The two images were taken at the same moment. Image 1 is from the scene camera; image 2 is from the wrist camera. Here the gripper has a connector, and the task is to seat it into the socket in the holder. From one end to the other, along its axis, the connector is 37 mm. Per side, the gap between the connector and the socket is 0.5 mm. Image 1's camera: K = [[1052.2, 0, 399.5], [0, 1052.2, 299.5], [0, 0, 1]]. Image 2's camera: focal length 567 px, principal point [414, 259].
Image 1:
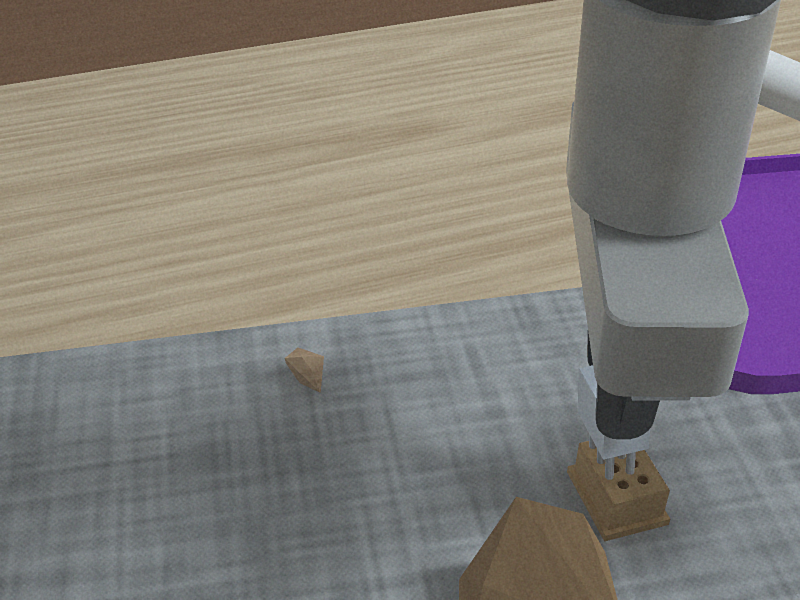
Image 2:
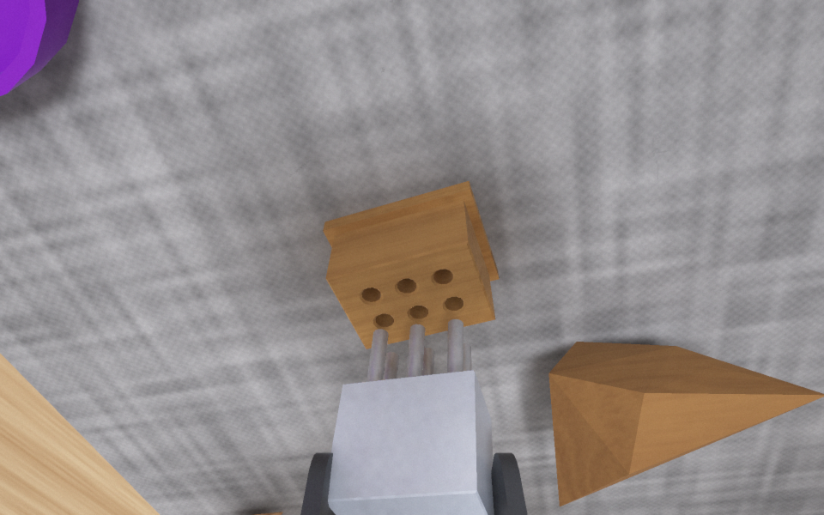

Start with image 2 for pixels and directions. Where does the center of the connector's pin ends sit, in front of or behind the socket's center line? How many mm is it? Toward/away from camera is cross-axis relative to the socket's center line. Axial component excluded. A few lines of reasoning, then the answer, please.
Image 2: leading end at [422, 340], socket at [413, 300]
Image 1: leading end at [611, 458], socket at [623, 465]
Let g be the gap along the axis, d the offset away from image 2's camera, and s the offset to the right in image 2
s ≈ 2.1 mm
In image 2 it looks 8.4 mm out along the axis: 0.68 g + 0.74 d - 0.01 s = 8.4
In image 1 it looks -4.9 mm across the axis (right is positive): -0.96 d + 0.28 s = -4.9
Solving: g = 6.2 mm, d = 5.7 mm
=> behind, 5.7 mm
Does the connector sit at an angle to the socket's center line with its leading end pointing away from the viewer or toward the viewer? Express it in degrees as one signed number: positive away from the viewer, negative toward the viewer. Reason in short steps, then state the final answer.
If it were straight, the connector would be seen about 47° from end-on
It's seen about 52° from end-on
Its back end leans 52 - 47 = 5° away from the viewer, so its leading end points toward the viewer
=> -5
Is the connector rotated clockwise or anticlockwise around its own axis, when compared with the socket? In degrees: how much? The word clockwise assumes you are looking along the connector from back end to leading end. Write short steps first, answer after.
Across its leading end, its midline runs from [381, 345] to [464, 335]
Matched to the socket, that would run from [382, 347] to [464, 333]
So it's rolled about 4° clockwise
=> clockwise, 4°
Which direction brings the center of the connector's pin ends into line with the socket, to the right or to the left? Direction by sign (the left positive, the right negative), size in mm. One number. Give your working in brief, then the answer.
Leading end at [422, 340], socket at [413, 300]
Gap along the axis ≈ 6.2 mm
Pushed straight in, it lands at [422, 320]
Its miss has a component of 9.7 px to the right
Scale that way ≈ 4.62 px/mm
Offset = 9.7 / 4.62 = 2.1 mm
=> 2.1
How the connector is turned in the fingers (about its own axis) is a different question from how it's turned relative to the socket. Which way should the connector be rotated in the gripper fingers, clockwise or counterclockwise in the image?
Clockwise
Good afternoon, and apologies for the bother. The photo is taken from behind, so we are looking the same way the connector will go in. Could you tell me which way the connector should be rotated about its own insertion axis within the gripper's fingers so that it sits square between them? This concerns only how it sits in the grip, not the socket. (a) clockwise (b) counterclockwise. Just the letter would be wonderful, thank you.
a
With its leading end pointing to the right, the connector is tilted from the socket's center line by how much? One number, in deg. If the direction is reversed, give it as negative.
3
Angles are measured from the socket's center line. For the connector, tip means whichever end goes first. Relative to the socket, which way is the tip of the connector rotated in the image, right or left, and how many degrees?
Right, 3 degrees
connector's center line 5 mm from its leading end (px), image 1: [611, 449]
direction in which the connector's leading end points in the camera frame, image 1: [0.09, 0.78, 0.61]
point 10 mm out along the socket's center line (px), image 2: [412, 334]
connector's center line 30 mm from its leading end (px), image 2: [414, 478]
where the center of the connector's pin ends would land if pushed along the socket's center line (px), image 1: [609, 469]
